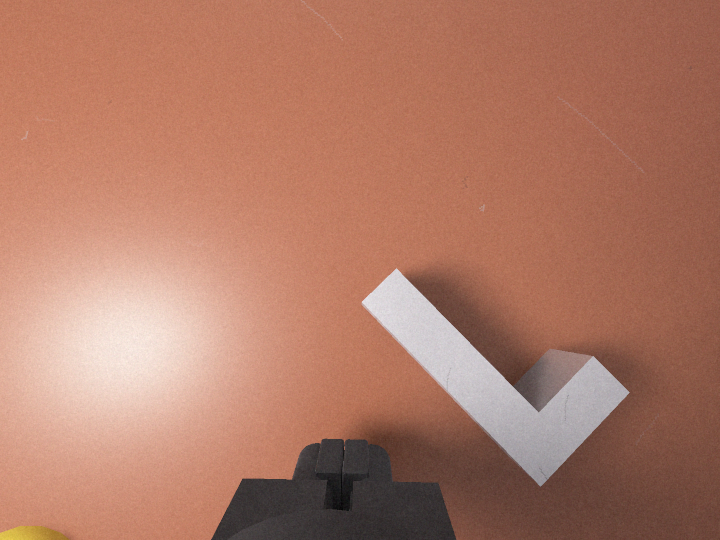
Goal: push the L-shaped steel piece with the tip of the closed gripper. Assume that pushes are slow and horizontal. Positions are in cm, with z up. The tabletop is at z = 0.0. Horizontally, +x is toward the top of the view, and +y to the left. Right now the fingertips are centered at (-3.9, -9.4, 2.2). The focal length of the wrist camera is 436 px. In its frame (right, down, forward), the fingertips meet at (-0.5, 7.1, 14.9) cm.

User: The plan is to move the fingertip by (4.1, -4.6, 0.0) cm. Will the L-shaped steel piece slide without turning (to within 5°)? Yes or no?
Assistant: No

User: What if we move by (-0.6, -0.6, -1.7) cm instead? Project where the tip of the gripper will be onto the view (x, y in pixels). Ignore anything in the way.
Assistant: (361, 476)

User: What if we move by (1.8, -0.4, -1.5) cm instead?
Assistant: (356, 413)
